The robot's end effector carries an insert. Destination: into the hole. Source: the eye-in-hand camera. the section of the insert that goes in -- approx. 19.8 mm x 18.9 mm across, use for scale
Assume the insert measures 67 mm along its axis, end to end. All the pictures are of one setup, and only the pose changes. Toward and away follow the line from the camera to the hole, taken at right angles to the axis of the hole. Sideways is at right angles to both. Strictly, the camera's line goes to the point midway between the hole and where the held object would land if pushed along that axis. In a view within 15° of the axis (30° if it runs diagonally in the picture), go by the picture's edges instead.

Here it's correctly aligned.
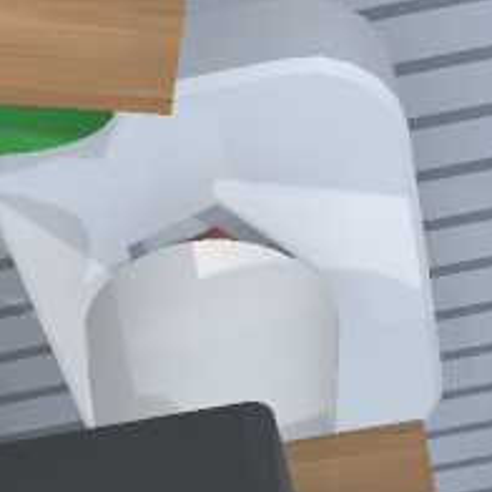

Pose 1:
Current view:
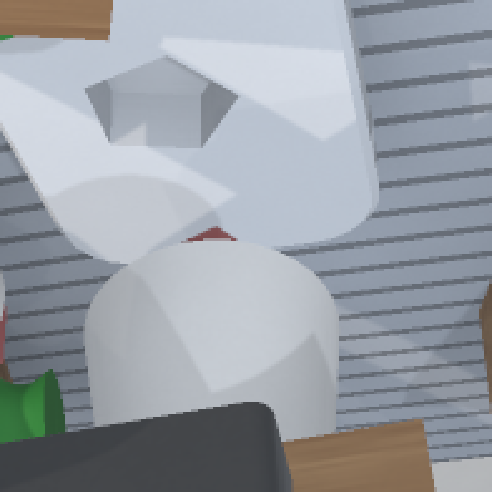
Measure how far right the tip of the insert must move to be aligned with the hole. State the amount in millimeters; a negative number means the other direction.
-6.0

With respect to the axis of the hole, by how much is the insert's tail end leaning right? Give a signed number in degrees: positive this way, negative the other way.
1

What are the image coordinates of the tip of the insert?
[209, 281]

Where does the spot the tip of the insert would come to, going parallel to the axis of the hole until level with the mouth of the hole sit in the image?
[205, 101]

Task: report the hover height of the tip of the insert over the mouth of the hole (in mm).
27.8 mm

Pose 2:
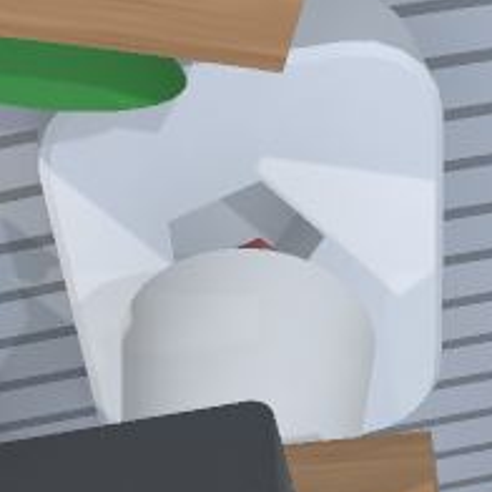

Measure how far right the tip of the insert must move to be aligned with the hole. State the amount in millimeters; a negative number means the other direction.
0.1

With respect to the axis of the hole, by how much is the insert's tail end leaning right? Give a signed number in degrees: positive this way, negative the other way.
-11

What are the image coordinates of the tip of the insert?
[251, 293]

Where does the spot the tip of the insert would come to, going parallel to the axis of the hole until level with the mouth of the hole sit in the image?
[241, 250]

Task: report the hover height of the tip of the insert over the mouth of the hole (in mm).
8.5 mm

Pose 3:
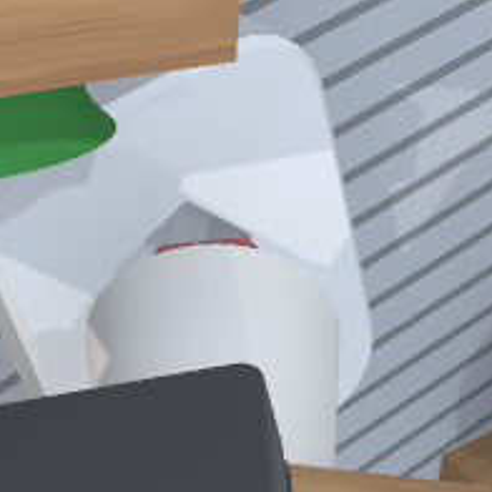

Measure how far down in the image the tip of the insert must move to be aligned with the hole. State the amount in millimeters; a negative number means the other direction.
1.1

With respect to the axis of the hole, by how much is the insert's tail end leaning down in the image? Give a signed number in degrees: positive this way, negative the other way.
29

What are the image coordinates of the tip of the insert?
[210, 285]

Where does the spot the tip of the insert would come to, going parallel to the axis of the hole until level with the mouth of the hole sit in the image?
[168, 248]

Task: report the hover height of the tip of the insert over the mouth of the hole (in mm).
10.4 mm
